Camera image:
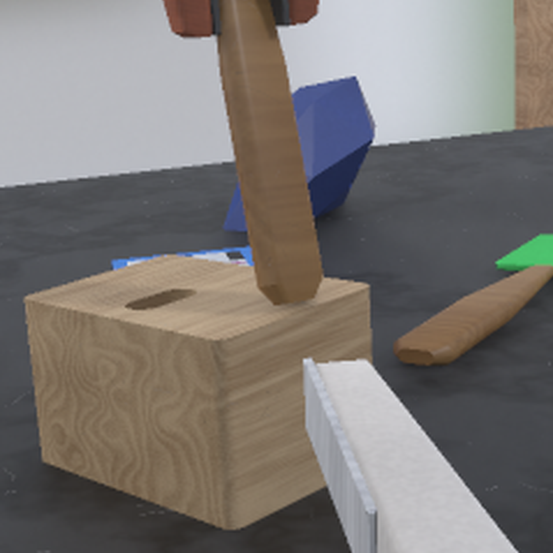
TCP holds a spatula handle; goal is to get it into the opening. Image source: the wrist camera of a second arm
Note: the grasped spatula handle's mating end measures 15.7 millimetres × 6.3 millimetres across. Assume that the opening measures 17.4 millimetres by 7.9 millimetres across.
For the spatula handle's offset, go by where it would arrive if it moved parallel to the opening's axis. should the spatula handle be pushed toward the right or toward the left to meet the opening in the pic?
toward the left
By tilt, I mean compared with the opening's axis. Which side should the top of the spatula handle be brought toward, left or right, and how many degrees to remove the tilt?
Right, 6°
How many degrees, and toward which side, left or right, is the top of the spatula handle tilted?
6 degrees, left
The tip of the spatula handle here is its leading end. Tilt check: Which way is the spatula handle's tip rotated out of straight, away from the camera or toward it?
The tip is rotated 15° toward the camera.
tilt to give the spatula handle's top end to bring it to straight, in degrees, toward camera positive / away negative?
+15°
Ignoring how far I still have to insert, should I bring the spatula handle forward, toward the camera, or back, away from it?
I should bring it back.
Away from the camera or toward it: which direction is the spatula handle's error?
Toward the camera.
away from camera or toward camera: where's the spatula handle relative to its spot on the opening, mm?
toward camera, 13.2 mm
